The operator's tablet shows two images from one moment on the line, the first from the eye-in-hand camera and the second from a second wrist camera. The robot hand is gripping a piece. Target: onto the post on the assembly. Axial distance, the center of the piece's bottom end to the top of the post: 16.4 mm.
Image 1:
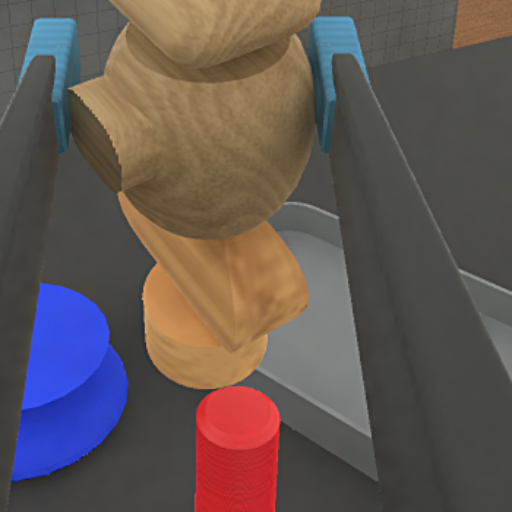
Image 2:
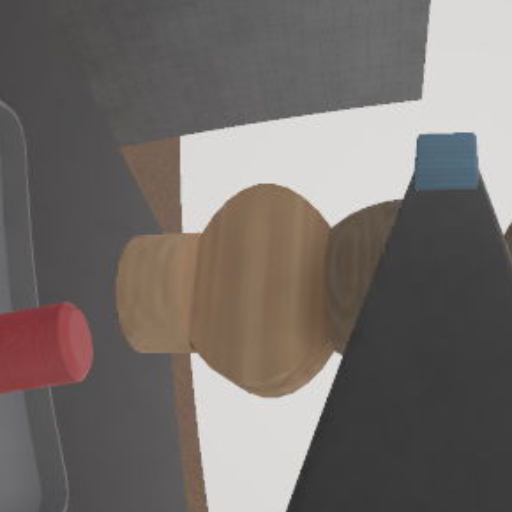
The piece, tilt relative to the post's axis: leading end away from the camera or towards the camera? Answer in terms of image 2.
Away
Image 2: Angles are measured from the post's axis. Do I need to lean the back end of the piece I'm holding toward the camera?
No.
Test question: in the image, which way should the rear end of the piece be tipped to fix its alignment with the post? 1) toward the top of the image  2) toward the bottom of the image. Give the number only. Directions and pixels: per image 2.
1
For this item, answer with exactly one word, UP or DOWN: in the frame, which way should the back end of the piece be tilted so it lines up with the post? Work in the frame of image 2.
UP
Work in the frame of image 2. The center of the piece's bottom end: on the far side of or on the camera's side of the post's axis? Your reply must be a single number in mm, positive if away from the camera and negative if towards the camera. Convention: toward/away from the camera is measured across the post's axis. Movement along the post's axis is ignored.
-0.9
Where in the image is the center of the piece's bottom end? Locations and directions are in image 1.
(206, 336)
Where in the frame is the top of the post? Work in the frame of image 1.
(238, 409)
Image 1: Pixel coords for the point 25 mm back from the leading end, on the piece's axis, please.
(206, 256)
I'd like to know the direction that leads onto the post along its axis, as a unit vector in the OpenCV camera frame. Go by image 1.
[0.00, 0.91, 0.42]
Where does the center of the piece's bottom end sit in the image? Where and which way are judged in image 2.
(141, 294)
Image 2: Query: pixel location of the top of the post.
(81, 340)
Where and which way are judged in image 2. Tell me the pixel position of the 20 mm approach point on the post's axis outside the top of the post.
(163, 327)
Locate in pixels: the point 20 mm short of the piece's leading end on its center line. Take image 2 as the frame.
(225, 292)
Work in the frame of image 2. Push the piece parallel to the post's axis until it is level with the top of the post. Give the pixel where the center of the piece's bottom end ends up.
(74, 305)
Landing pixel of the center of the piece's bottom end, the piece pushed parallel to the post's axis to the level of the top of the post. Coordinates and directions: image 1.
(205, 396)
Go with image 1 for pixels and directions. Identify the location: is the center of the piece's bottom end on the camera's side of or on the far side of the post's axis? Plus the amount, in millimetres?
3.7 mm to the far side
